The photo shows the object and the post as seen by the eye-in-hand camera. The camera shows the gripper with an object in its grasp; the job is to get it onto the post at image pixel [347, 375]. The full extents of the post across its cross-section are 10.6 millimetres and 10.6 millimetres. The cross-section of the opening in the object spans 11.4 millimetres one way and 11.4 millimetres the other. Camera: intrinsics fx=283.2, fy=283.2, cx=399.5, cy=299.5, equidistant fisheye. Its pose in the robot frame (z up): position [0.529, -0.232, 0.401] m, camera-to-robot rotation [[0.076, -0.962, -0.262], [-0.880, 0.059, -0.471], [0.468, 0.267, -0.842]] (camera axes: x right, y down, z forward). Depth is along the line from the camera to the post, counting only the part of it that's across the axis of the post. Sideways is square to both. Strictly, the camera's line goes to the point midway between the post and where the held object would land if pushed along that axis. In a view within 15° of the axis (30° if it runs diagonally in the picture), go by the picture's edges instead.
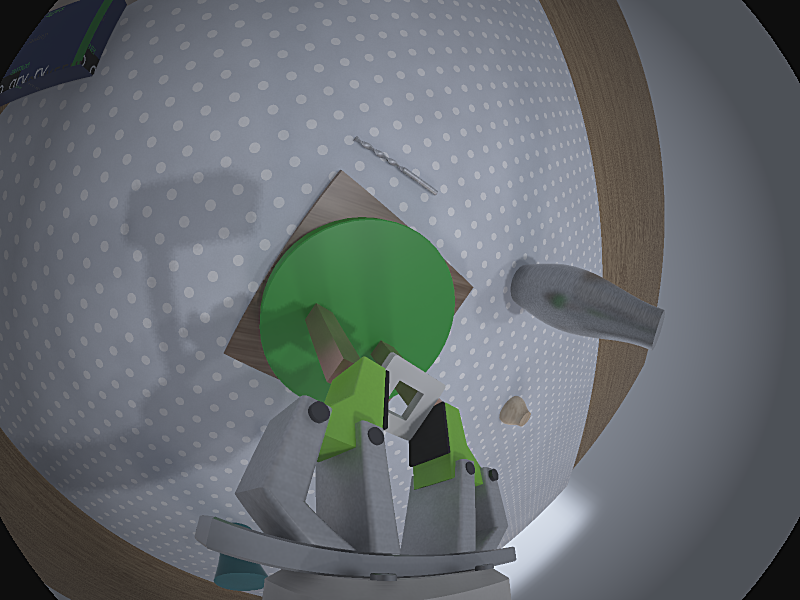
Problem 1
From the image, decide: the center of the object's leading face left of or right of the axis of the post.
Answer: Right

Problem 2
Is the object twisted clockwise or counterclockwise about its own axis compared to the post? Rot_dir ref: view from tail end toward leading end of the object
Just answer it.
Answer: Clockwise

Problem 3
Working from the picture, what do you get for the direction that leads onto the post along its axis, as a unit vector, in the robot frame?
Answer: [0.06, -0.04, -1.00]

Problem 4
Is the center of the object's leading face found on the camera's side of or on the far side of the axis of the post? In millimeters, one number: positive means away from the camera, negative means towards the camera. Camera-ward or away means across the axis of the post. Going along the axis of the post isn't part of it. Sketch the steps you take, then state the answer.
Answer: Leading end at (398, 396), post at (347, 375)
Gap along the axis ≈ 10.3 mm
Pushed straight on, it lands at (386, 380)
Its miss has a component of 24.0 px away from the camera
Scale that way ≈ 2.11 px/mm
Offset = 24.0 / 2.11 = 11.4 mm
Answer: +11.4

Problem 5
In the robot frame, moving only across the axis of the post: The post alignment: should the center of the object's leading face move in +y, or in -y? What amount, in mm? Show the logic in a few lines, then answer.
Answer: Move right ≈ -11.3 mm, along [0.47, -0.88, 0.07]
Move away from the camera ≈ -11.4 mm, along [-0.88, -0.47, -0.04]
y: -11.3 × -0.88 + -11.4 × -0.47 = 15.3 mm
Answer: 15.3 mm +y

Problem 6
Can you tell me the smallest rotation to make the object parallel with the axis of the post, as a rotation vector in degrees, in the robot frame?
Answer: [2, -14, 1]

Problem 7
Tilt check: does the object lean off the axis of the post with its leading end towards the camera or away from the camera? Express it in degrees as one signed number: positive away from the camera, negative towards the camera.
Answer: +14

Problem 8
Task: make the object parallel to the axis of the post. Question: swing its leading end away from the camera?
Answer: No
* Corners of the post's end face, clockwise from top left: (343, 358), (367, 369), (351, 391), (326, 382)
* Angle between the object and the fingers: 38°
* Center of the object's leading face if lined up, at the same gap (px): (356, 393)
